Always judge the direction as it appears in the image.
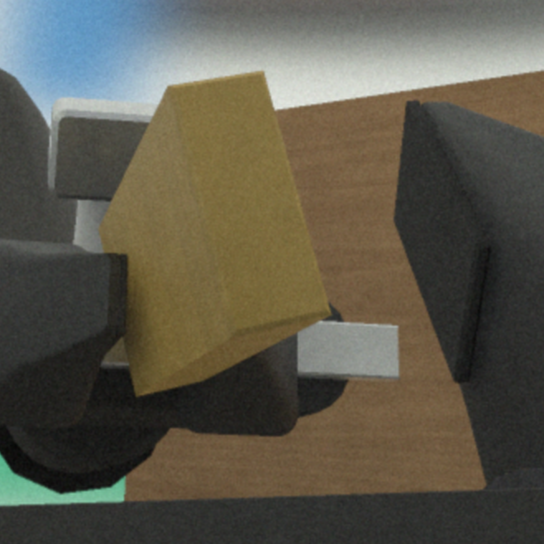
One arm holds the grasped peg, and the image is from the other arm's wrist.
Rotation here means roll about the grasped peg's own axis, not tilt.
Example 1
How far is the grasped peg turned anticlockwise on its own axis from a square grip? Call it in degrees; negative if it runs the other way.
+15
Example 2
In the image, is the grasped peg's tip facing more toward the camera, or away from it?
Toward
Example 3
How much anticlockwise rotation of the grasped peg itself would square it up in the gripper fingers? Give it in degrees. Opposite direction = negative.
-15
